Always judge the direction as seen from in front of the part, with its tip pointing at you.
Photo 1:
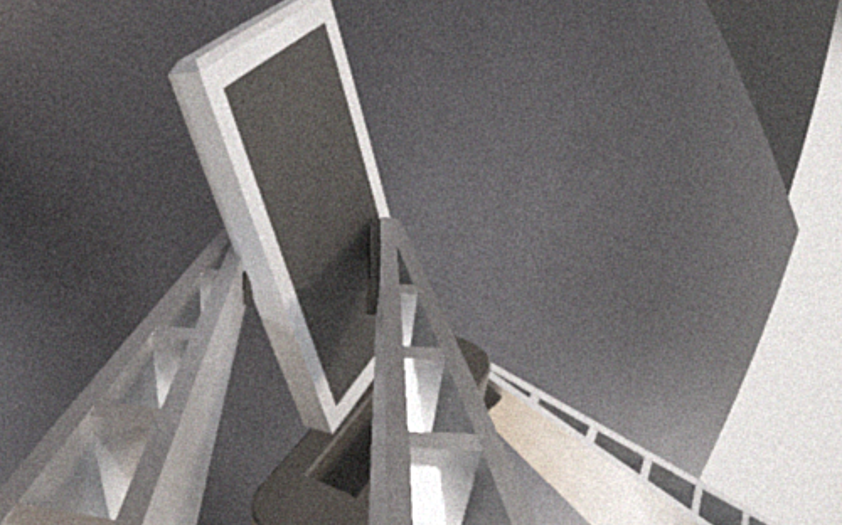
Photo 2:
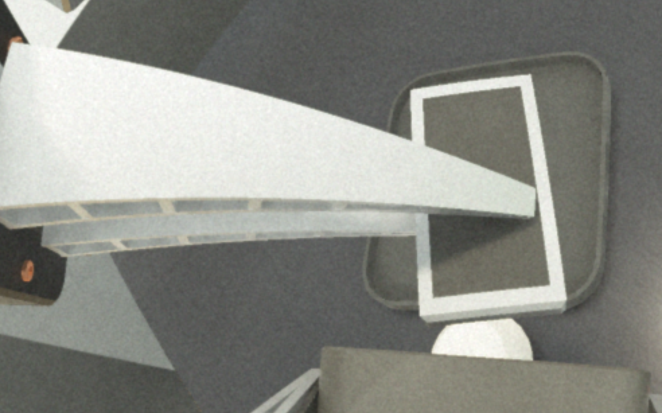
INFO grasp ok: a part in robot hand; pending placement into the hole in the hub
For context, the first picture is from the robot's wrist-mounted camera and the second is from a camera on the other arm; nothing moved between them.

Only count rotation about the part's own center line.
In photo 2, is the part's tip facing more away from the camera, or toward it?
toward
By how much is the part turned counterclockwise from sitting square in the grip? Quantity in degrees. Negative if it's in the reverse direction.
28.8
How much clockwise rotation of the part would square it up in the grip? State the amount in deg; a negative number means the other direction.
28.8
